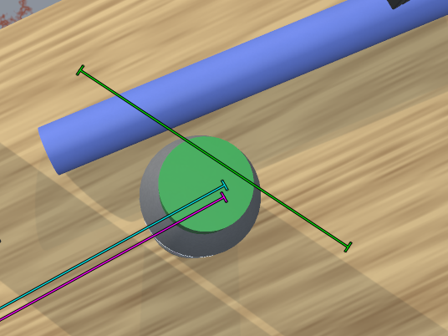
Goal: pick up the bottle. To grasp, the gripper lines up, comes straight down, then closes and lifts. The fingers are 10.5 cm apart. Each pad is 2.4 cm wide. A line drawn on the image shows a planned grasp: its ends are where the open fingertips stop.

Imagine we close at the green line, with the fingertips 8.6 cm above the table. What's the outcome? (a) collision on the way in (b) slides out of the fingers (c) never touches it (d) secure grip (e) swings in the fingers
d
